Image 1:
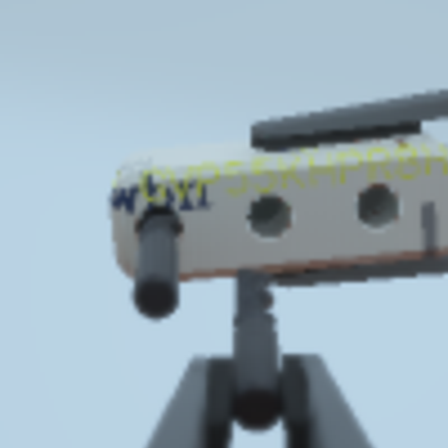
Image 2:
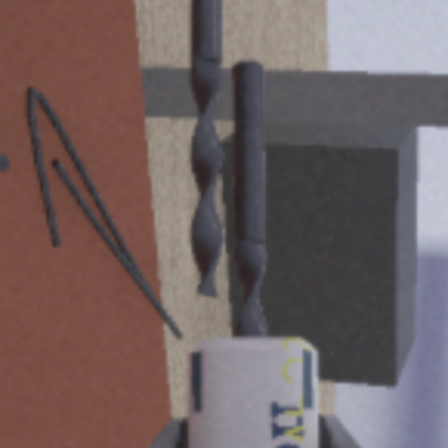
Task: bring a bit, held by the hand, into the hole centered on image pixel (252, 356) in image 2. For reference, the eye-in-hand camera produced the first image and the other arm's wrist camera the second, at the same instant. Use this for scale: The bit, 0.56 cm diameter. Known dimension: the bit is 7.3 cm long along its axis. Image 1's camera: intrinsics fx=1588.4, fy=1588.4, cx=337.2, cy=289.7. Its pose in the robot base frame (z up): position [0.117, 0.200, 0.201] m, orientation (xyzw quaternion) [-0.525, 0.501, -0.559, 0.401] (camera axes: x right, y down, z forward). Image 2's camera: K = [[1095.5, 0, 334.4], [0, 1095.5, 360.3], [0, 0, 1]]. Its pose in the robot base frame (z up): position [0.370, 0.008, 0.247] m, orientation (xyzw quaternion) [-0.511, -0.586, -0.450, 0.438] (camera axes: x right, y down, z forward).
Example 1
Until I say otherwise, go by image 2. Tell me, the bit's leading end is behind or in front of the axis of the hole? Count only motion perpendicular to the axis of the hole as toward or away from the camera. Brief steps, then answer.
Leading end at (207, 294), hole at (252, 356)
Gap along the axis ≈ 10.7 mm
Pushed straight in, it lands at (208, 359)
Its miss has a component of 1.9 px away from the viewer
Scale that way ≈ 0.5 px/mm
Offset = 1.9 / 0.5 = 3.8 mm
Answer: Behind

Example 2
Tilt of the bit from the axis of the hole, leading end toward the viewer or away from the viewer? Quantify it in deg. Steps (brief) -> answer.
Leading end at (207, 294)
30 mm back along its center line: (206, 120)
If it were straight, that would be at (205, 117)
The difference has a component of 2.5 px away from the viewer
At about 1.78 px/mm, that's 2.5 / 1.78 = 1.4 mm
Its back end leans asin(1.4 / 30) = 3° that way, so its leading end points toward the viewer
Answer: 3° toward

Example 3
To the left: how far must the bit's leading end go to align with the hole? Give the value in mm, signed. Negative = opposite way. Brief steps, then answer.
Leading end at (207, 294), hole at (252, 356)
Gap along the axis ≈ 10.7 mm
Pushed straight in, it lands at (208, 359)
Its miss has a component of 44.4 px to the left
Scale that way ≈ 6.14 px/mm
Offset = 44.4 / 6.14 = 7.2 mm
Answer: -7.2
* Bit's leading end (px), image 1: (253, 279)
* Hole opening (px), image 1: (269, 217)
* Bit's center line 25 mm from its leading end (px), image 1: (254, 313)
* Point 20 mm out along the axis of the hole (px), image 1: (277, 238)
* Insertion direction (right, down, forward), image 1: [-0.10, -0.19, 0.98]
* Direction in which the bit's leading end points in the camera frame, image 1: [-0.06, -0.19, 0.98]
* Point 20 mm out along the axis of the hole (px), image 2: (250, 234)
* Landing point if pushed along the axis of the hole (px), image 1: (250, 266)
